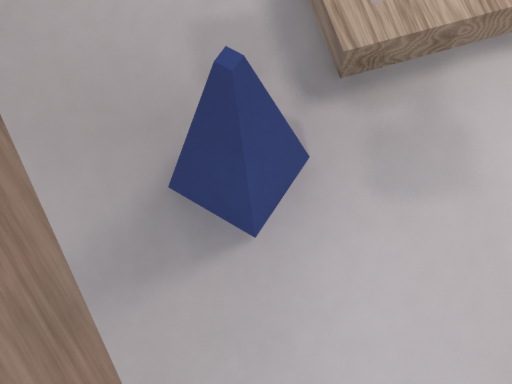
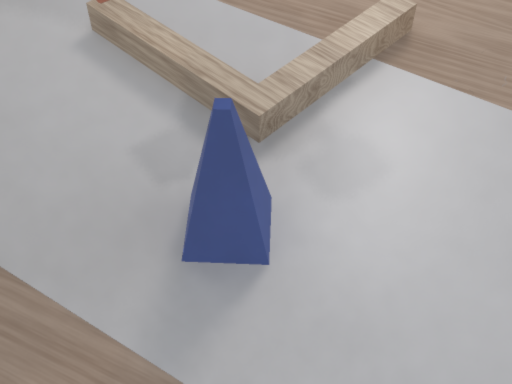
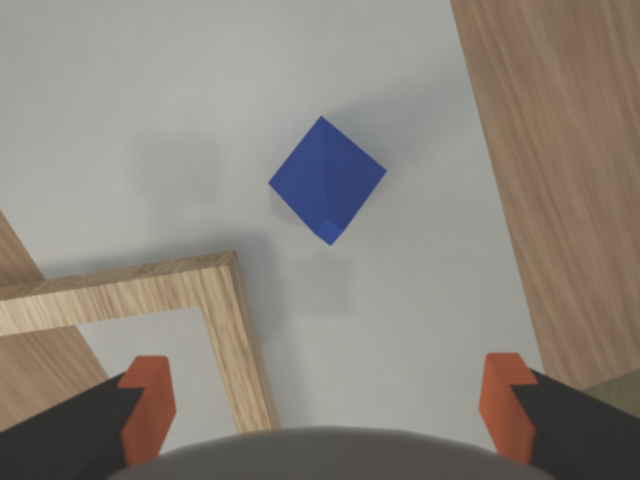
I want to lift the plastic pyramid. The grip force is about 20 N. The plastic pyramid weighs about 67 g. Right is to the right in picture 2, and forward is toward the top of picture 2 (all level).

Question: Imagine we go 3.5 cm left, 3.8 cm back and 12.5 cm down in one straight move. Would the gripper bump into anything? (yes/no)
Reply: yes
